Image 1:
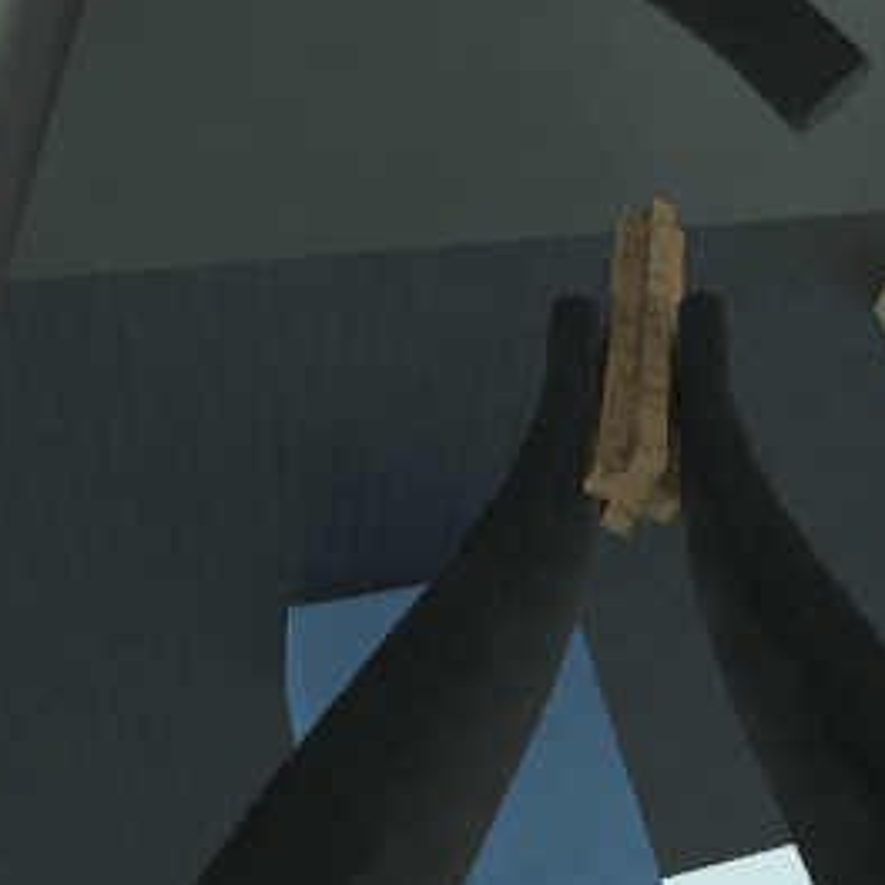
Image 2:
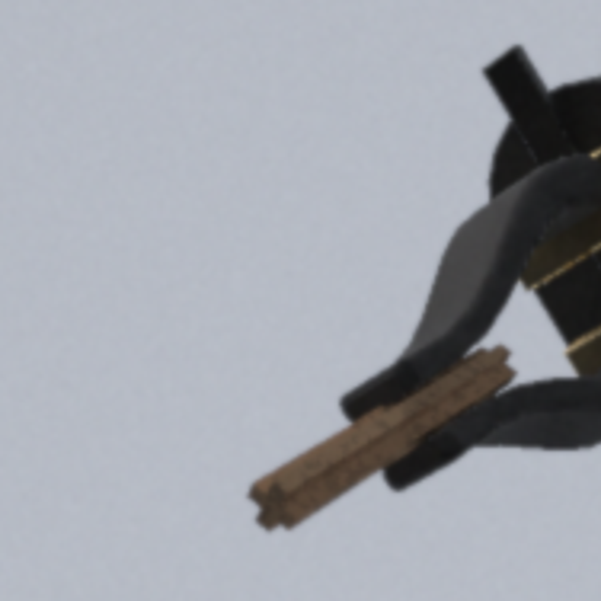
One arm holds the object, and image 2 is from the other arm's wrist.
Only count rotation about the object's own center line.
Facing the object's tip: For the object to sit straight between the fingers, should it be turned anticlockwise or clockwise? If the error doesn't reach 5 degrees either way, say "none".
Clockwise
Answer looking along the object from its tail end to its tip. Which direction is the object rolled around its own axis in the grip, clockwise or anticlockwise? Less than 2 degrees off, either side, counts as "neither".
Clockwise
